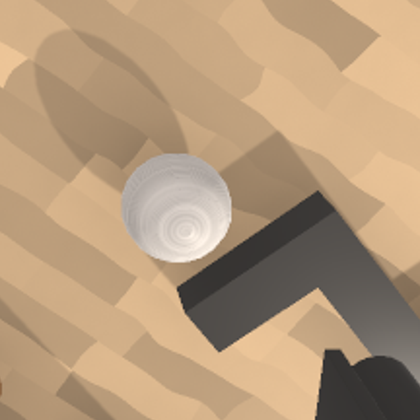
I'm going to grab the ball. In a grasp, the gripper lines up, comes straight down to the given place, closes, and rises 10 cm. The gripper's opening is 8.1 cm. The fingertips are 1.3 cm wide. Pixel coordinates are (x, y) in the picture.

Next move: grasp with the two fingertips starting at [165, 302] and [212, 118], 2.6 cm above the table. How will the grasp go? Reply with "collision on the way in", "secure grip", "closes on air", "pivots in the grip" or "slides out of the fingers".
secure grip
